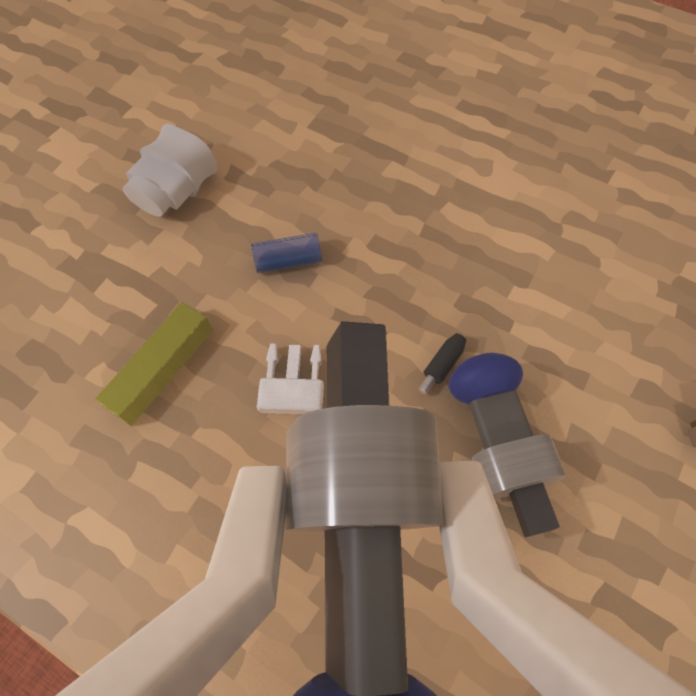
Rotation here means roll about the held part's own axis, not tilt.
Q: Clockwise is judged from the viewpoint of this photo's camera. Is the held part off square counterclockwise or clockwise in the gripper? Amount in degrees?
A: 15° clockwise
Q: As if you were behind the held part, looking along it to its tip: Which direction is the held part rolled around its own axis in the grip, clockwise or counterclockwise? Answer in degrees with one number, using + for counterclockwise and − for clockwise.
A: -15
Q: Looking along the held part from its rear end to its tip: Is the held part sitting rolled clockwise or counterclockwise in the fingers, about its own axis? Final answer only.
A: Clockwise
